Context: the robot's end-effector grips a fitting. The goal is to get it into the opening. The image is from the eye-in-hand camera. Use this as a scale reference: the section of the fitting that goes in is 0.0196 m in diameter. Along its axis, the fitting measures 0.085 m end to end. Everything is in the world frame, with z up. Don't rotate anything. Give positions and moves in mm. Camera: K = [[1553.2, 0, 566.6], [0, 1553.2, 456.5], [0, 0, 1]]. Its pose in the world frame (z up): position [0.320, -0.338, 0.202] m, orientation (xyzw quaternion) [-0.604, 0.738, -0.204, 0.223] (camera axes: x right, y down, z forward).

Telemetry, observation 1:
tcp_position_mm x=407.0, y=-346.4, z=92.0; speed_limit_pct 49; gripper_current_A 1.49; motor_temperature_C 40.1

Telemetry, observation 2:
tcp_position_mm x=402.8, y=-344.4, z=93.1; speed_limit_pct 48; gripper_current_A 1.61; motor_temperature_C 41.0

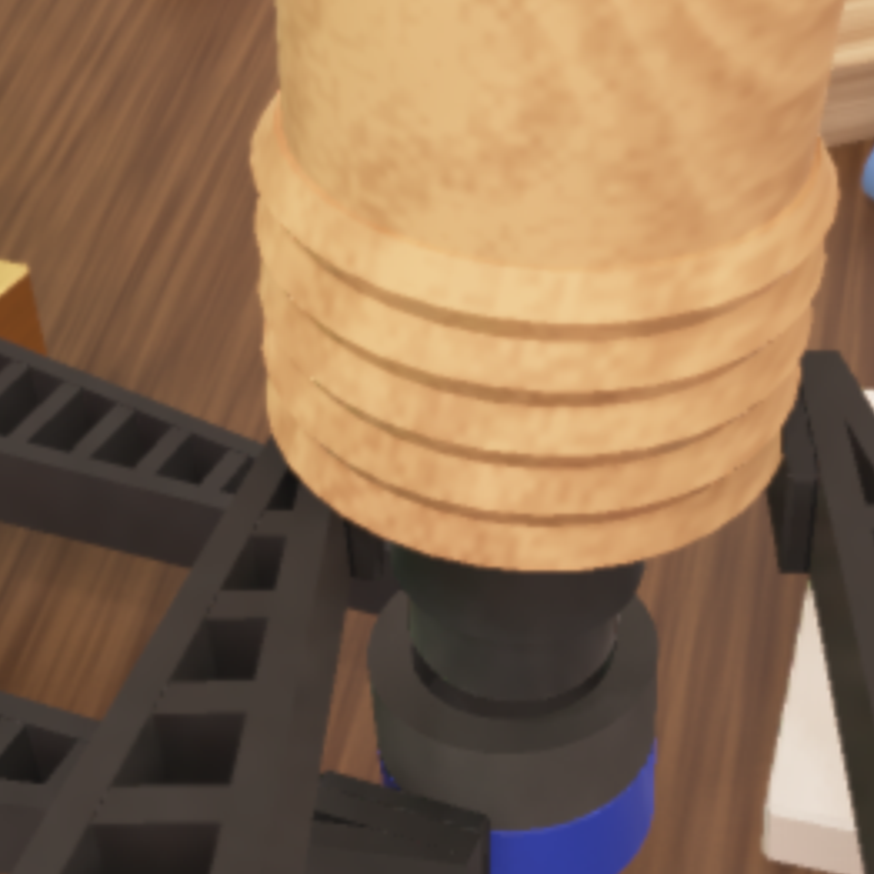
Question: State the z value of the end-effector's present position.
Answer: 93.1
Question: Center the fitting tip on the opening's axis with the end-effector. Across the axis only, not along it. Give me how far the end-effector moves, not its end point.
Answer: x=5.6, y=-0.4, z=-1.8
